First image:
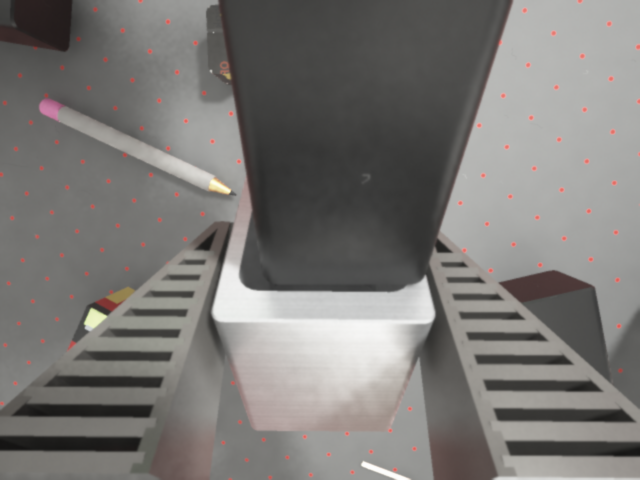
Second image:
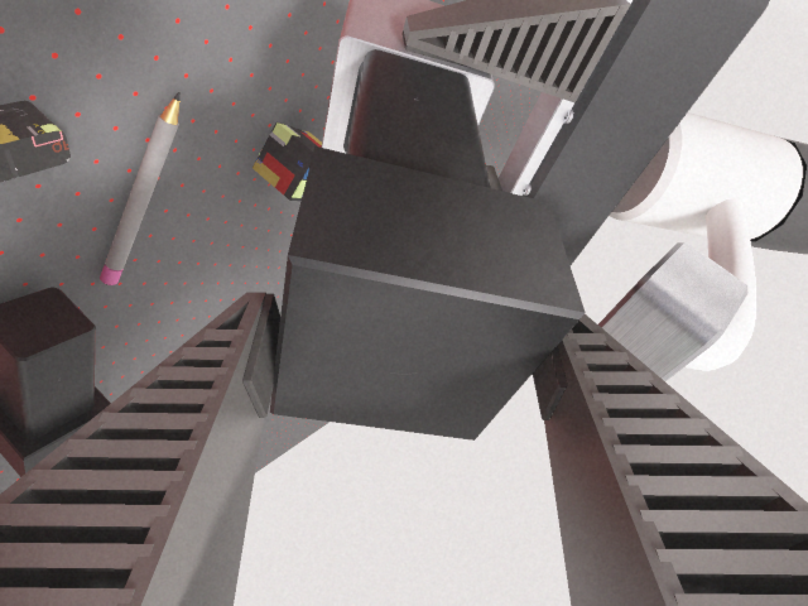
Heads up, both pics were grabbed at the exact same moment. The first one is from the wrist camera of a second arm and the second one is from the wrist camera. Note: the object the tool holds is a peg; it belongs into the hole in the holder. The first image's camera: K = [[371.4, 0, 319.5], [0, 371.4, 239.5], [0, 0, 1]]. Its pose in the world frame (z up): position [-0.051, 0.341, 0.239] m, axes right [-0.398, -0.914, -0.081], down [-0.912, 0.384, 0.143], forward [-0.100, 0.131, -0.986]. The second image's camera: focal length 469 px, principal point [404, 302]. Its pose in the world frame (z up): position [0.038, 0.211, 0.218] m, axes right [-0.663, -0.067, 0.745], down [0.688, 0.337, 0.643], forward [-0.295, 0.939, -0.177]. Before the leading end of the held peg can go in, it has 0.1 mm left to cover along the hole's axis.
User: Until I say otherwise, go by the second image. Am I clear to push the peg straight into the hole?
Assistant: No. Shift the peg 1.2 mm left and 4.1 mm away from the camera. Then slide it straight in.
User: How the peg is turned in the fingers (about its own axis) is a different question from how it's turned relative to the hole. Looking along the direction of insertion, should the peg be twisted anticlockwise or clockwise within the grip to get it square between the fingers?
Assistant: anticlockwise
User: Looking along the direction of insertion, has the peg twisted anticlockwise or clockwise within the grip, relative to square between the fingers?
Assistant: clockwise
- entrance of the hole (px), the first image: [324, 230]
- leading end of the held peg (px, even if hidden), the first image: [340, 229]
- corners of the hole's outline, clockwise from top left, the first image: [257, 183], [391, 184], [414, 292], [234, 290]
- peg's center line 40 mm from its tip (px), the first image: [350, 68]
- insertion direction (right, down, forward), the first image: [-0.01, 0.71, 0.71]
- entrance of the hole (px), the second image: [403, 122]
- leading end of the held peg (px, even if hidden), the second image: [406, 112]
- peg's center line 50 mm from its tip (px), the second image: [405, 194]
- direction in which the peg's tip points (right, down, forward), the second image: [0.01, -0.75, 0.66]
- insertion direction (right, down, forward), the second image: [0.01, -0.75, 0.66]
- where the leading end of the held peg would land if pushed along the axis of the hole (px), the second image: [406, 112]
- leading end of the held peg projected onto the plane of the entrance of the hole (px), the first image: [340, 230]
